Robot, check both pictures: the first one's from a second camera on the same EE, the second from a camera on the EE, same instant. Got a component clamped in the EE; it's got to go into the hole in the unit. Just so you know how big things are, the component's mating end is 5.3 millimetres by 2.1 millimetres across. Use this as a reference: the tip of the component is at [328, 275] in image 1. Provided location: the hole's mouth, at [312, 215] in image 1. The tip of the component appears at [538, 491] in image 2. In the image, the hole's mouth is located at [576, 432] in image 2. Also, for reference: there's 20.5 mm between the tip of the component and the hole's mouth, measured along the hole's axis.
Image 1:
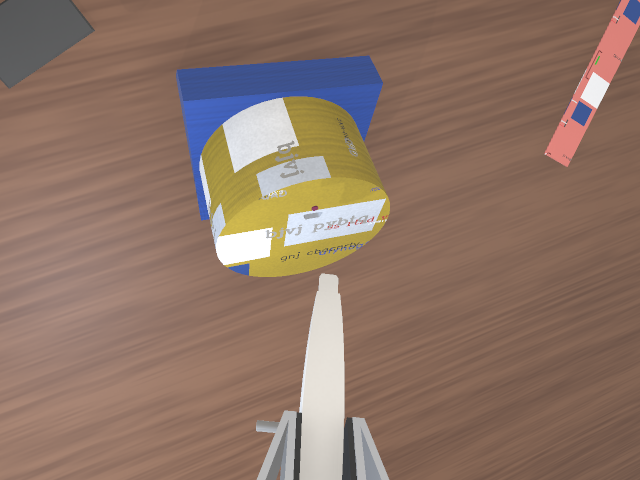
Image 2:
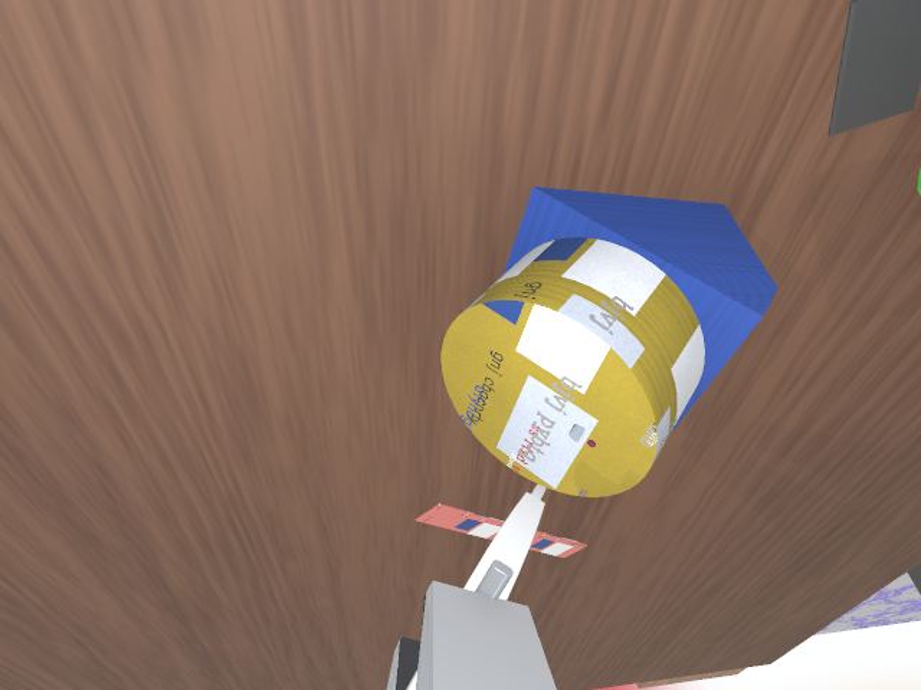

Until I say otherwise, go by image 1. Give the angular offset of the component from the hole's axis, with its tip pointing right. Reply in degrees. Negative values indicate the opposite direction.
+18.0
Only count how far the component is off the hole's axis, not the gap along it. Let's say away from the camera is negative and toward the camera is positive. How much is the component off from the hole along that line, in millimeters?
+1.2 mm
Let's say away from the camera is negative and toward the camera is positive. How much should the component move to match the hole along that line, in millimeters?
-1.2 mm
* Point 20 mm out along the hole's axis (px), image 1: [332, 274]
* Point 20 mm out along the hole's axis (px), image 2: [534, 491]
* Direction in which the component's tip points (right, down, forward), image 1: [0.06, -0.80, 0.60]
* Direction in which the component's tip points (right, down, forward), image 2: [0.38, -0.32, 0.87]
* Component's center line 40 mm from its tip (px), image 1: [320, 428]
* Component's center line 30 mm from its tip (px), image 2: [490, 582]
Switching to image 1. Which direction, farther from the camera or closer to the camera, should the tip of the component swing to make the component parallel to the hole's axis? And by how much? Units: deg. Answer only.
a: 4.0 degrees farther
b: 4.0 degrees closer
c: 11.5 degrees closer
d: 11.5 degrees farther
c
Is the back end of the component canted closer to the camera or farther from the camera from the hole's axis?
Closer
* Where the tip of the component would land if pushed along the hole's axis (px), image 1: [308, 215]
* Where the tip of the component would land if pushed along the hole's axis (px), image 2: [581, 431]
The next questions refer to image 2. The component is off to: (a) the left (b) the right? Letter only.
b
